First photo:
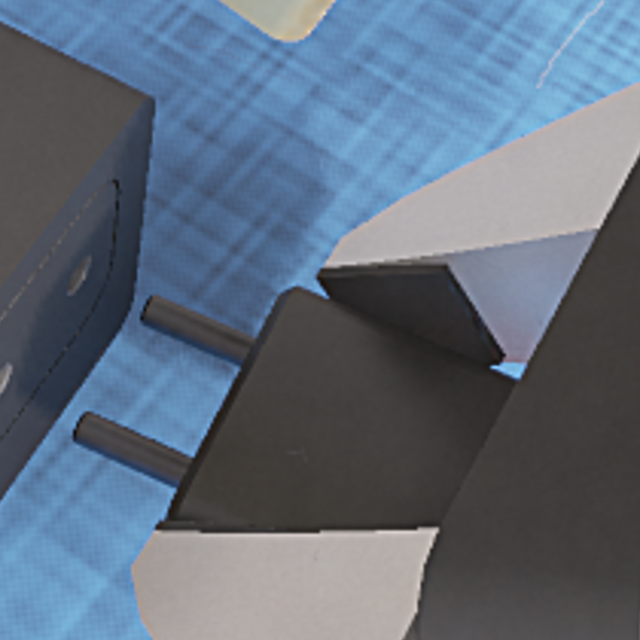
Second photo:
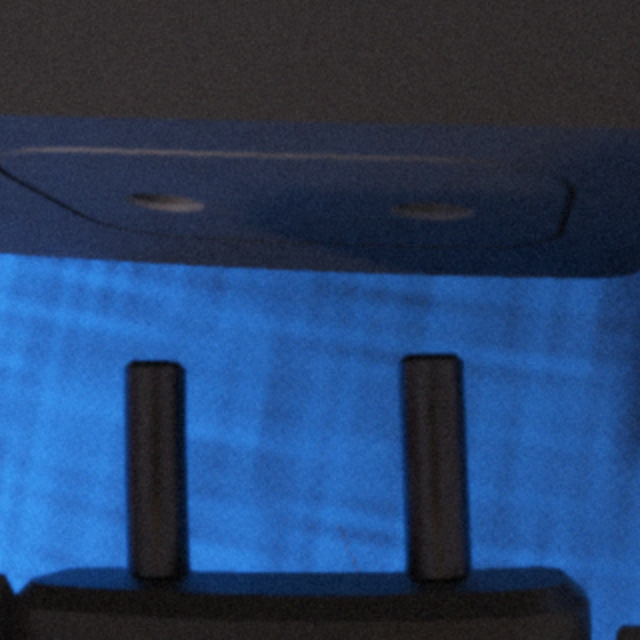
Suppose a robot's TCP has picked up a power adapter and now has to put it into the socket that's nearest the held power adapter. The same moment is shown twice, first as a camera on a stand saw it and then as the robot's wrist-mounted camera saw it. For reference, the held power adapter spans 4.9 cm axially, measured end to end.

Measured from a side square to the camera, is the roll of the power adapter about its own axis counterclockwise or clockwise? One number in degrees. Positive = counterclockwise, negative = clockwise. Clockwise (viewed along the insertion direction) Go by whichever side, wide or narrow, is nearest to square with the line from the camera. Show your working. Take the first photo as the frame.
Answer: Across its leading end, its midline runs from [70, 439] to [152, 296]
Square to the camera, that would run from [74, 452] to [150, 279]
So it's rolled about 30° clockwise
Answer: -30
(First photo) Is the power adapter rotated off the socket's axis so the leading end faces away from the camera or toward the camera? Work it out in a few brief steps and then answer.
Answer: If it were straight, the power adapter would be seen about 77° from end-on
It's seen about 79° from end-on
Its back end leans 79 - 77 = 2° away from the camera, so its leading end points toward the camera
Answer: toward
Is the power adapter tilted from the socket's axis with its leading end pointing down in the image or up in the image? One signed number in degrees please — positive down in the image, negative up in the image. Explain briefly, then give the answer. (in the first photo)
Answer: Leading end at [113, 365]
30 mm back along its center line: [335, 463]
If it were straight, that would be at [326, 479]
The difference has a component of 18.4 px up in the image
At about 8.35 px/mm, that's 18.4 / 8.35 = 2.2 mm
Its back end leans asin(2.2 / 30) = 4° that way, so its leading end points down in the image
Answer: 4
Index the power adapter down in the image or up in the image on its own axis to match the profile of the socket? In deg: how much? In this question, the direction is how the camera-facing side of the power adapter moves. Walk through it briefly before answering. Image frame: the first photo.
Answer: Across its leading end, its midline runs from [70, 439] to [152, 296]
Matched to the socket, that would run from [70, 439] to [152, 296]
So it's rolled about 0°
Answer: 0°
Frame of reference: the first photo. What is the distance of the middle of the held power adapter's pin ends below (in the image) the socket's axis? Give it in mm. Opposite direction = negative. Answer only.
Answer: -0.2
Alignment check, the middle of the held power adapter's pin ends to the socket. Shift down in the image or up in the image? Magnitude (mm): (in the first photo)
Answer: down, 0.2 mm
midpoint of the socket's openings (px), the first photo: [40, 328]
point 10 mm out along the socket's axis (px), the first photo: [108, 365]
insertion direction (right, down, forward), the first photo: [-0.87, -0.43, 0.25]
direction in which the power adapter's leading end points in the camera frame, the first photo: [-0.91, -0.37, 0.20]
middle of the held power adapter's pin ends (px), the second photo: [289, 359]
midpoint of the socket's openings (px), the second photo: [294, 207]
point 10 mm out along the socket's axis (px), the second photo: [285, 352]
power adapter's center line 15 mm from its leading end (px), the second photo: [295, 580]
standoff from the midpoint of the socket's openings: 10.5 mm
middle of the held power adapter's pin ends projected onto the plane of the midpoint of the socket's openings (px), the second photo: [298, 208]
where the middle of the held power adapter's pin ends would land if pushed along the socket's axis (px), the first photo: [41, 327]
